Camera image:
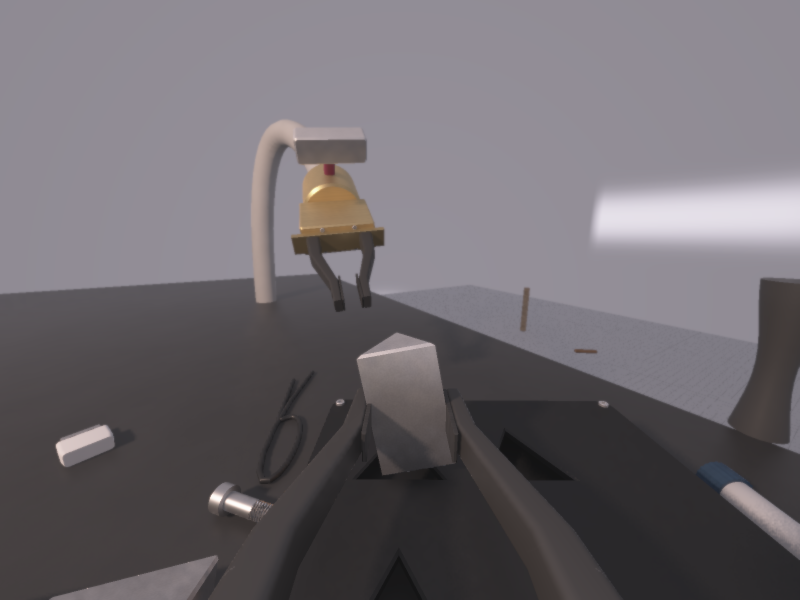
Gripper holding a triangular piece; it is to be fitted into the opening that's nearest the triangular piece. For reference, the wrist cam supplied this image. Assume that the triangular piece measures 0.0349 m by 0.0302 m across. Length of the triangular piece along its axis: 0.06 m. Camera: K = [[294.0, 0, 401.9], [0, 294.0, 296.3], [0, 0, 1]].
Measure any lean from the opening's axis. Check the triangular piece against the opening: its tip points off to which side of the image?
Right
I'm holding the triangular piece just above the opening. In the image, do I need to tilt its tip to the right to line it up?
No
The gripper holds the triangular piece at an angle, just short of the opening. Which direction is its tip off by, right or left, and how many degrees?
Right, 11 degrees
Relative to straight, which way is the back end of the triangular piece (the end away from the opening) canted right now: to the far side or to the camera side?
Far side
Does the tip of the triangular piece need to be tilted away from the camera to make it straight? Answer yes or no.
yes
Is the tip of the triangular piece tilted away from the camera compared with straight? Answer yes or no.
no
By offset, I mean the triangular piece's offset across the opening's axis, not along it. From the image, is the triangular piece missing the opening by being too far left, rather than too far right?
No
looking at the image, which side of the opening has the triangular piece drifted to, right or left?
right
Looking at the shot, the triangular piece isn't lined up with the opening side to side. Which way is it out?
Right
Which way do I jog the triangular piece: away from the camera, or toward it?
away
